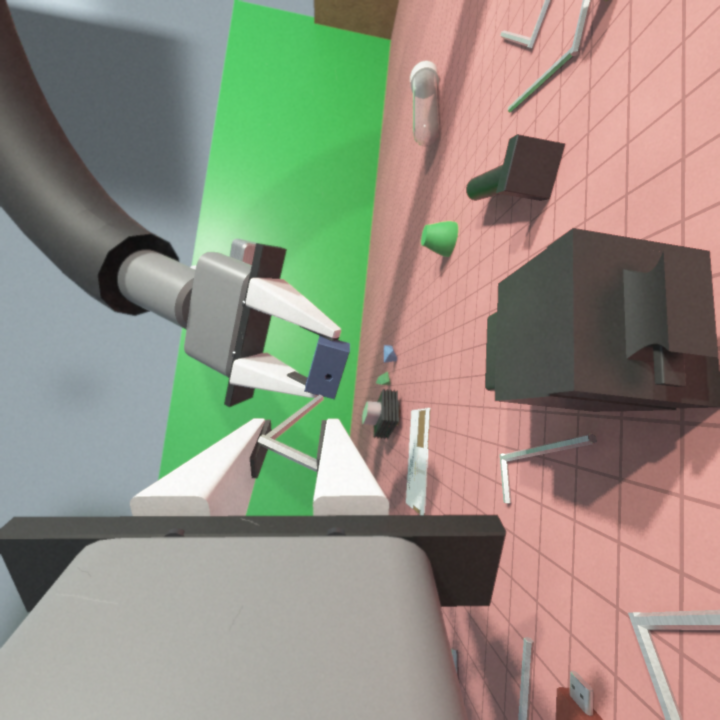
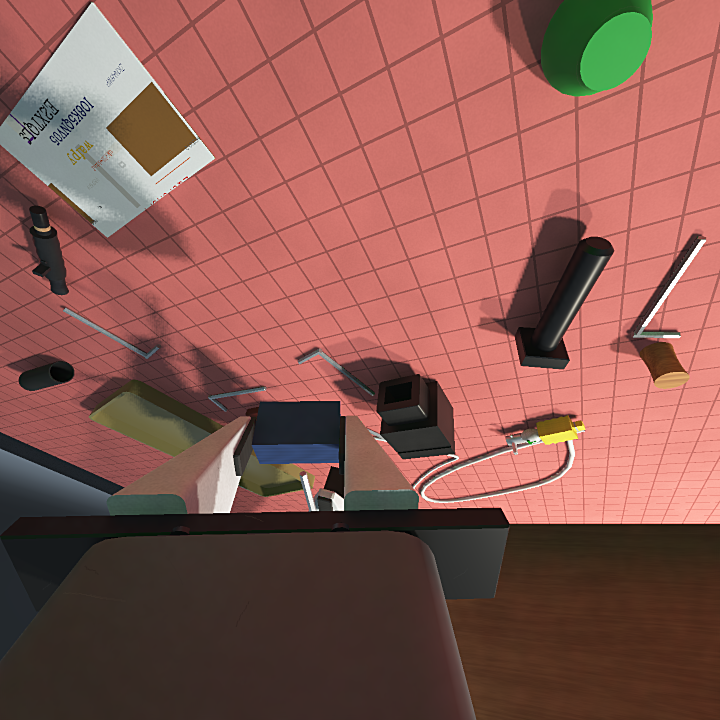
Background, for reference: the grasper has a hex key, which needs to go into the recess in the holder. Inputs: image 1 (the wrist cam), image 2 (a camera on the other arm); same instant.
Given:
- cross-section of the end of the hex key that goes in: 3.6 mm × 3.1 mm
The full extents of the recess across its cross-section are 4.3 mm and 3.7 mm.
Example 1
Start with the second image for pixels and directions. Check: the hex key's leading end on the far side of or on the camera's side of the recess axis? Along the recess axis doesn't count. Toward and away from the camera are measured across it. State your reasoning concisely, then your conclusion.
The second image: tip at (302, 473), recess at (296, 438)
The first image: tip at (320, 398), recess at (328, 377)
Let g be the gap along the axis, d the offset away from the second image's camera, and s the offset to the right in the second image
s ≈ -0.7 mm
In the second image it looks 16.4 mm out along the axis: 0.5 g - 0.86 d = 16.4
In the first image it looks 10.7 mm out along the axis: 0.4 g + 0.4 d - 0.83 s = 10.7
Solving: g = 28.1 mm, d = -2.8 mm
Final answer: Camera's side
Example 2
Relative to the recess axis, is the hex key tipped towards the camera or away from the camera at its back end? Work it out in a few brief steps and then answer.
Tip at (302, 473)
20 mm back along its center line: (310, 500)
If it were straight, that would be at (306, 490)
The difference has a component of 12.2 px towards the camera
At about 1.95 px/mm, that's 12.2 / 1.95 = 6.3 mm
Its back end leans asin(6.3 / 20) = 18° that way, so its tip points away from the camera
Final answer: Towards
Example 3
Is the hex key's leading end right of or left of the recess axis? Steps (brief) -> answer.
Tip at (302, 473), recess at (296, 438)
Gap along the axis ≈ 28.1 mm
Pushed straight in, it lands at (295, 444)
Its miss has a component of 1.8 px left
Scale that way ≈ 2.5 px/mm
Offset = 1.8 / 2.5 = 0.7 mm
Final answer: Left
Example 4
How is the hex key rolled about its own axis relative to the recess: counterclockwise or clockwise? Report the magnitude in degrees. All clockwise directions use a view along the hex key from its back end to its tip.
Hard to tell from this view: somewhere between 18° clockwise and 13° counterclockwise. I'd look again from closer, or from another side.
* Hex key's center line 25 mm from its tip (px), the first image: (301, 412)
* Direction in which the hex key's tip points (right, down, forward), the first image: [0.22, -0.15, 0.96]
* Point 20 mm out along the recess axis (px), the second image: (301, 460)
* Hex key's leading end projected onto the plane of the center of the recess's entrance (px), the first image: (324, 376)
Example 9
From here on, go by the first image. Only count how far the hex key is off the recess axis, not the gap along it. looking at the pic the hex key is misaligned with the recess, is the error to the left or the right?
to the left
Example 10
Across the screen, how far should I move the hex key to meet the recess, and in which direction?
2.7 mm to the right
